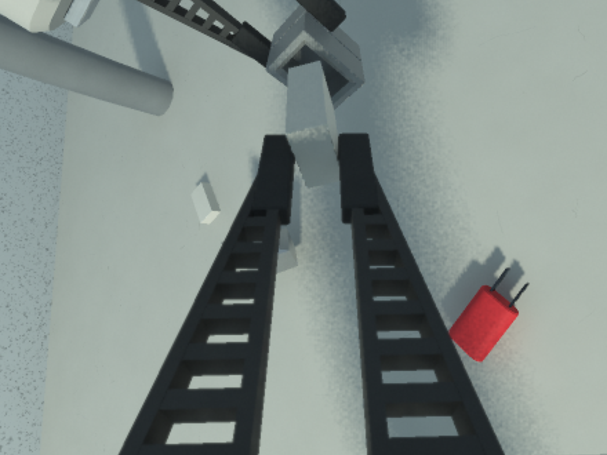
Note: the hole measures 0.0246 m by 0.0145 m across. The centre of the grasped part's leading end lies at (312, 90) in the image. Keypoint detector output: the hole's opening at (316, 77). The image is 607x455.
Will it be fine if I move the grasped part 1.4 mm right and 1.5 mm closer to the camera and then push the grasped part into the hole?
No. That move goes the wrong way. Tilt the grasped part's back end 3° left and 4° farther from the camera, pivoting on its tip. Roll it 33° counterclockwise, as seen from its back end. Move the grasped part 1.4 mm right and 1.5 mm farther from the camera. Then guide it straight in.

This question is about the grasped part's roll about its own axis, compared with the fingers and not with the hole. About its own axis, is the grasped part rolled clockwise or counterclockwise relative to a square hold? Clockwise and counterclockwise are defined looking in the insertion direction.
Counterclockwise
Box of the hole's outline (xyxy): [281, 46, 349, 105]
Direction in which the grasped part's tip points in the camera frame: [-0.08, -0.60, 0.79]
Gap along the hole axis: 12.1 mm
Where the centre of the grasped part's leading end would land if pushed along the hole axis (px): (312, 74)
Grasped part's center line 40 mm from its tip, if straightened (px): (309, 162)
